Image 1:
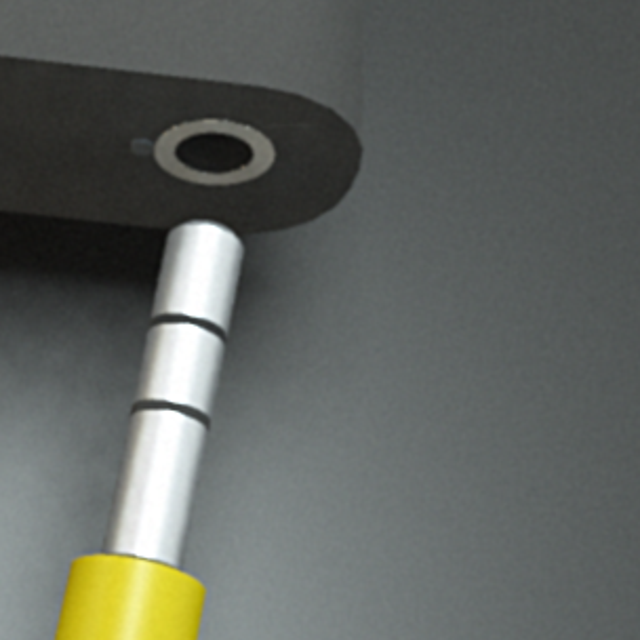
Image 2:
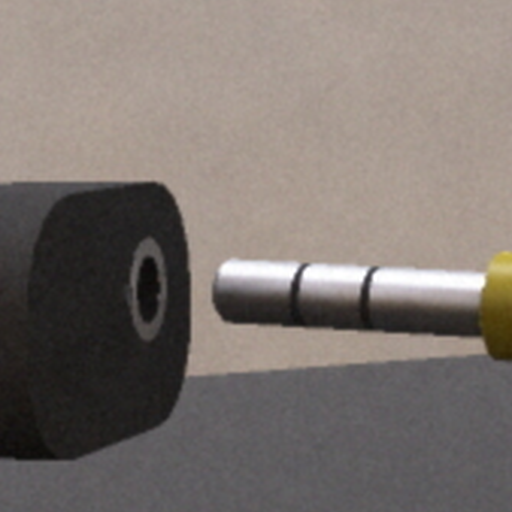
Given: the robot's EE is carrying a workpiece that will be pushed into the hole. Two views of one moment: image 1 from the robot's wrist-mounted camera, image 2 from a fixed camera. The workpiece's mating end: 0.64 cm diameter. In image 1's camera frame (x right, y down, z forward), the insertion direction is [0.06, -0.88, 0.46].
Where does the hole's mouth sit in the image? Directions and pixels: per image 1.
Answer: (214, 153)
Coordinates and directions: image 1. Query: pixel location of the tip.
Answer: (207, 234)
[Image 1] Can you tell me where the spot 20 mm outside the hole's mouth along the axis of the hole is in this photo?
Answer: (204, 365)
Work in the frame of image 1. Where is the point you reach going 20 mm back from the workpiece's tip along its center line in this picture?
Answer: (162, 456)
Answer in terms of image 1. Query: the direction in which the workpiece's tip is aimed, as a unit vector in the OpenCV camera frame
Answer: [0.20, -0.88, 0.43]
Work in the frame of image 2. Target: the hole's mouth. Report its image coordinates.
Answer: (148, 289)
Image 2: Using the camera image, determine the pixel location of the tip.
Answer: (221, 290)
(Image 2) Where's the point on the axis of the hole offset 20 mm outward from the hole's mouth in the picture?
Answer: (337, 289)
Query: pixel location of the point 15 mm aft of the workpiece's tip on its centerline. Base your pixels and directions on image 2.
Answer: (358, 298)
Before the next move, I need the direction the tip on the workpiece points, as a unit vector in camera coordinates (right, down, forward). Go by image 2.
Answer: [-0.93, 0.00, 0.36]
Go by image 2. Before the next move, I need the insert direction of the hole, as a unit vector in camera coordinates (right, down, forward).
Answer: [-0.97, 0.03, 0.24]
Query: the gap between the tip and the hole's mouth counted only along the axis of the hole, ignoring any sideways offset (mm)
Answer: 7.9 mm
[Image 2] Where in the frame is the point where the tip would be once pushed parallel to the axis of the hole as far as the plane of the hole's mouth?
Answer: (147, 290)
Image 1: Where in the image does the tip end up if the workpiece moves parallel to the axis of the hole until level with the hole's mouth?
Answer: (211, 153)
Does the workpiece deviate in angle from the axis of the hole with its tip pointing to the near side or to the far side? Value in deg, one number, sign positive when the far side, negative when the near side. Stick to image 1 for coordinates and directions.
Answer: -1
